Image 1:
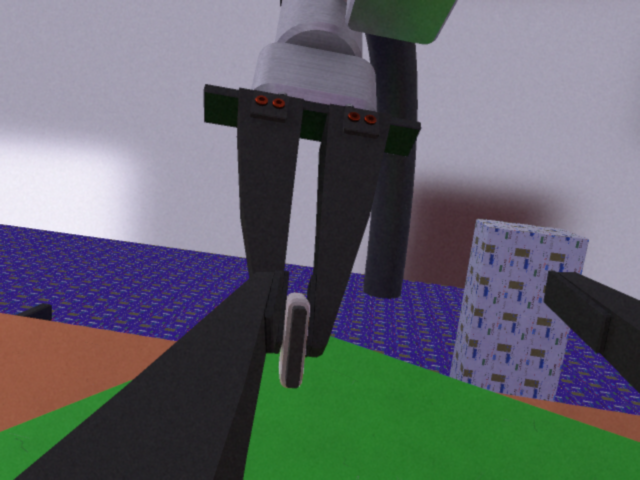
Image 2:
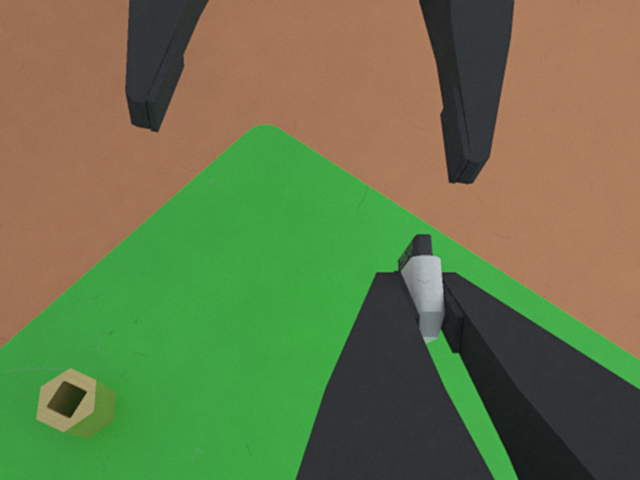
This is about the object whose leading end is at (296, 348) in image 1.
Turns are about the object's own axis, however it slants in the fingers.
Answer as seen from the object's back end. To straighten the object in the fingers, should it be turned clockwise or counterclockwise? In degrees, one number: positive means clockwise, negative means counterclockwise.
-2
